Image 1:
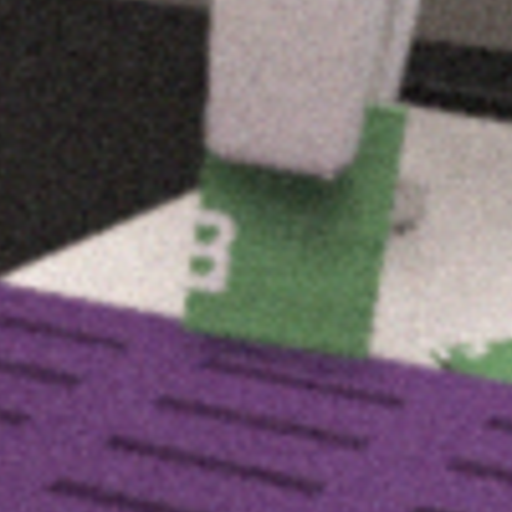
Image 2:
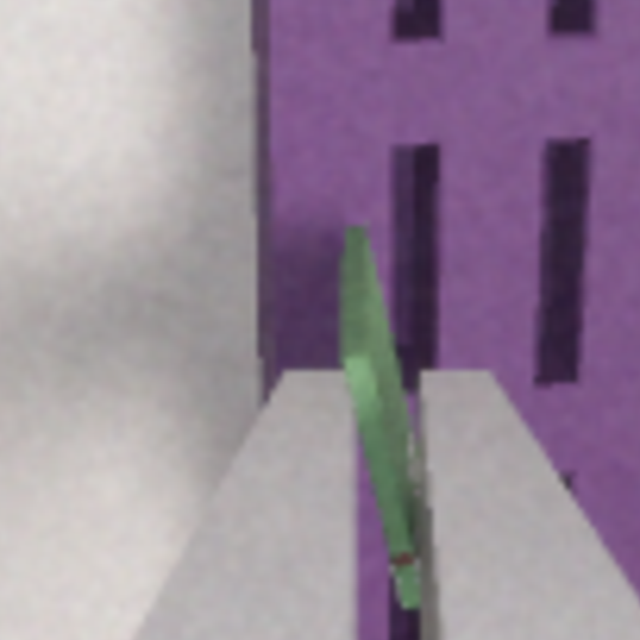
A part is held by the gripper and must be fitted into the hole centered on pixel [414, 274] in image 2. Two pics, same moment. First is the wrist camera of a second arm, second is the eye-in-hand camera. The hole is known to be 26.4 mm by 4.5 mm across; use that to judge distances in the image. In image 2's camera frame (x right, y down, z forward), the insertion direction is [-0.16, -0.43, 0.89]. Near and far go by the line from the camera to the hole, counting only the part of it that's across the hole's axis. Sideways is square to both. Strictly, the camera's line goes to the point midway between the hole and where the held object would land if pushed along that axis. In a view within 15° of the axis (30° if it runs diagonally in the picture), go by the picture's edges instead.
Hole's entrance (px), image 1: [302, 381]
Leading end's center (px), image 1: [273, 343]
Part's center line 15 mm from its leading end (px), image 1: [291, 229]
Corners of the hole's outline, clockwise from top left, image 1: [198, 366], [211, 355], [409, 396], [398, 407]
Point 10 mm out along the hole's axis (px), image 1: [309, 306]
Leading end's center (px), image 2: [380, 337]
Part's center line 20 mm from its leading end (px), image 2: [383, 424]
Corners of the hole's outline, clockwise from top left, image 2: [393, 148], [439, 146], [434, 393], [391, 396]
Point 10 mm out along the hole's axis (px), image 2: [434, 312]
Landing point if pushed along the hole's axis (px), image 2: [376, 327]
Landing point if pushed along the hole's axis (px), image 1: [272, 363]

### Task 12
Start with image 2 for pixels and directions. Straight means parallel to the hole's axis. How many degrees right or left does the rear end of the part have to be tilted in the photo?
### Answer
8° right.

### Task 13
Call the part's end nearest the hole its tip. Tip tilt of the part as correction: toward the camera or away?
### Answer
As correction, the tip should be tilted 4° toward the camera.

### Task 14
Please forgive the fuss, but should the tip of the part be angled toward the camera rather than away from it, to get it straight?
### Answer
Yes

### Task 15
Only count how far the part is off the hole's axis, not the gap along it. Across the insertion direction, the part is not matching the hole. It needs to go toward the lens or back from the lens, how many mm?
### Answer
Toward the lens, 3.3 mm.

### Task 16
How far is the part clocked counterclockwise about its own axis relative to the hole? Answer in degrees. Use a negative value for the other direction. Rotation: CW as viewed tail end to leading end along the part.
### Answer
12

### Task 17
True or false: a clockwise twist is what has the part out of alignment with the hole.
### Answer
False

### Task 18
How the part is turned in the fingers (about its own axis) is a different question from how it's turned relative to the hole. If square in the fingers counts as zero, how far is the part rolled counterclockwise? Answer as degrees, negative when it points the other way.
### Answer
12
